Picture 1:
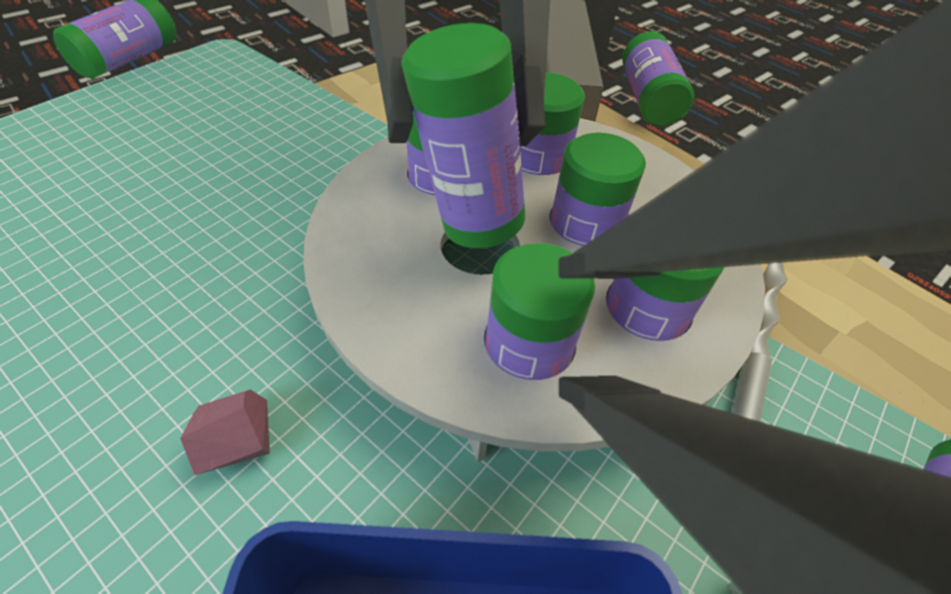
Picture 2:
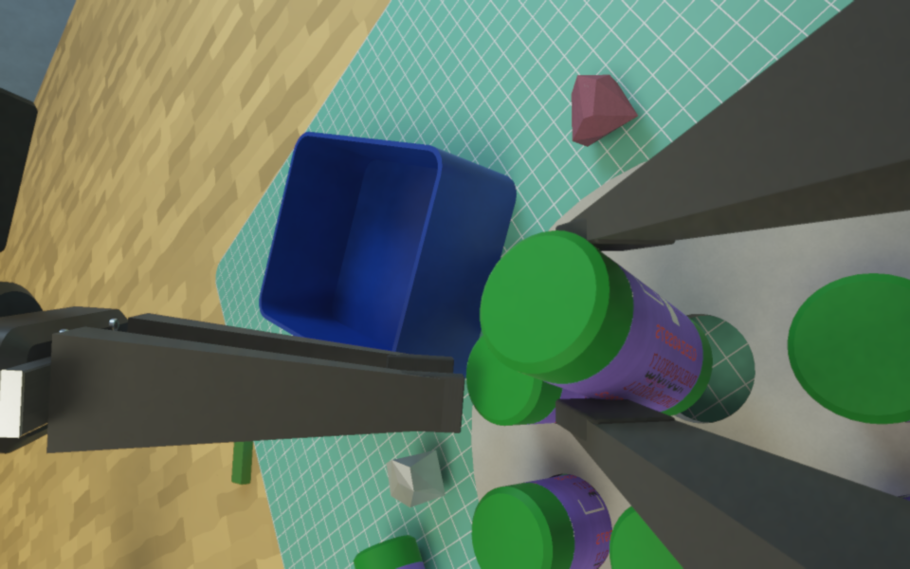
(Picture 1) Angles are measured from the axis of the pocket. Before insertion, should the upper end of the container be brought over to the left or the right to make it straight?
right
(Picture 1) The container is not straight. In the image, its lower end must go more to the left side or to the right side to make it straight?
left
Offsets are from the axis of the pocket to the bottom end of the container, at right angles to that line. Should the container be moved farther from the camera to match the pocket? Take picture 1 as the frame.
Yes
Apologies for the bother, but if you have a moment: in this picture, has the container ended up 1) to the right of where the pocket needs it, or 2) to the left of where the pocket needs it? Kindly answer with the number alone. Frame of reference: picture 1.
1
